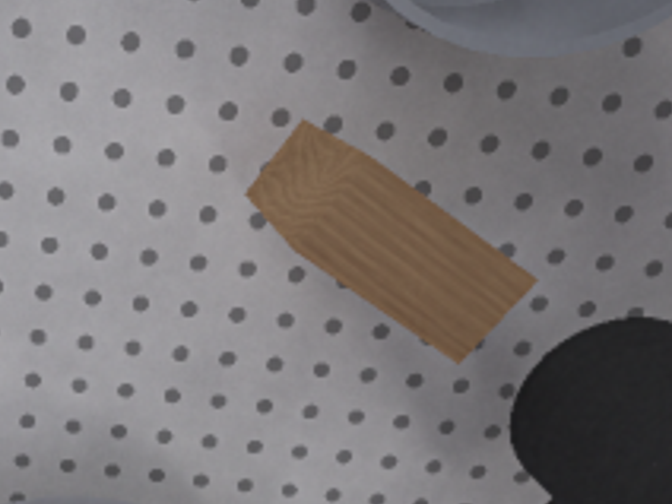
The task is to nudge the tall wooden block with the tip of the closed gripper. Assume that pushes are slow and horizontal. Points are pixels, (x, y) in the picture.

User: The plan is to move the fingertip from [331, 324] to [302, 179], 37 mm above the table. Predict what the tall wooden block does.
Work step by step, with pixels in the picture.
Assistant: In the picture, it goes mostly up.
The center of mass is at [374, 232]. Projected to the push's height, it's at [380, 236].
The push's line passes left of the center of mass.
Pushing up, left of the center of mass, turns it clockwise.
Answer: It slides, and turns clockwise by about 30° (seen from above).
